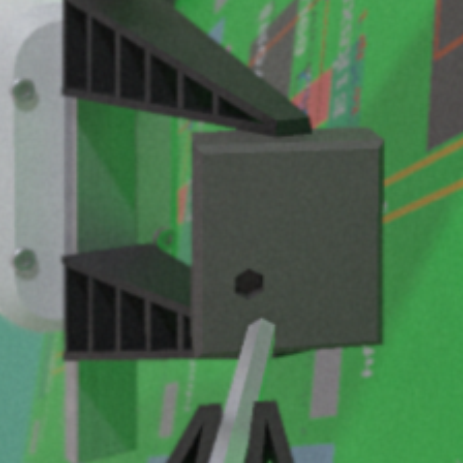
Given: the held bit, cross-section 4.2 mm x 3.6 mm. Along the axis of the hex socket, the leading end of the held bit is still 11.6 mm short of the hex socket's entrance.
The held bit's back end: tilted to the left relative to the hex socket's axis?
Yes
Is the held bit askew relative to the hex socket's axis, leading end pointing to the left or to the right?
Right
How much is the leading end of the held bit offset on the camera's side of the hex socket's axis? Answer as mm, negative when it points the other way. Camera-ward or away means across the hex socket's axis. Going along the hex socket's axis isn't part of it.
-3.9
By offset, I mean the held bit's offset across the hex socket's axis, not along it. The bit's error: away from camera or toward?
Away from the camera.
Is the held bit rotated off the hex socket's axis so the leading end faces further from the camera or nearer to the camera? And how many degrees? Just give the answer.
Nearer, 1 deg
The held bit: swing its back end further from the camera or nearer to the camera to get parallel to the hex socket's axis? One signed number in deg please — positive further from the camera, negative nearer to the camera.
-1
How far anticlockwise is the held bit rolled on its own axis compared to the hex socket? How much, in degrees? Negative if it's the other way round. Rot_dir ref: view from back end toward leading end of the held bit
2
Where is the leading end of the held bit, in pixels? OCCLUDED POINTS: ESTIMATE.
(262, 331)
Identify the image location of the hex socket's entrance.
(248, 284)
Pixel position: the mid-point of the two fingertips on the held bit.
(239, 422)
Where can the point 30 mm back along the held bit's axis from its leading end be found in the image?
(238, 426)
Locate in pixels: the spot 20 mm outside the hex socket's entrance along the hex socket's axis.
(260, 322)
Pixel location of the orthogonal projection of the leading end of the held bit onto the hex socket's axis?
(255, 305)
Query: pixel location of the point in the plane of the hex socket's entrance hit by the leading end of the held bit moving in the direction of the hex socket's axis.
(255, 309)
